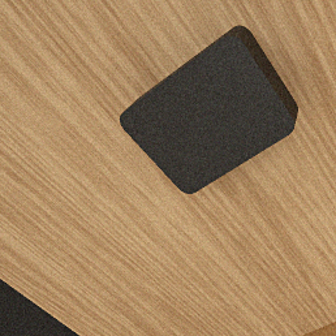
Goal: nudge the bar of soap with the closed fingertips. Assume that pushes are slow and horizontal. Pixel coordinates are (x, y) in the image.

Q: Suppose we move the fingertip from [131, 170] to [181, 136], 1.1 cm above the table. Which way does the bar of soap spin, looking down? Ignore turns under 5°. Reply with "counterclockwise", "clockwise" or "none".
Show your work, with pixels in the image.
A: In the image, it goes mostly right.
The center of mass is at [212, 115].
The push's line passes through the center of mass.
Pushing right, through the center of mass, slides it with almost no turn.
Answer: none
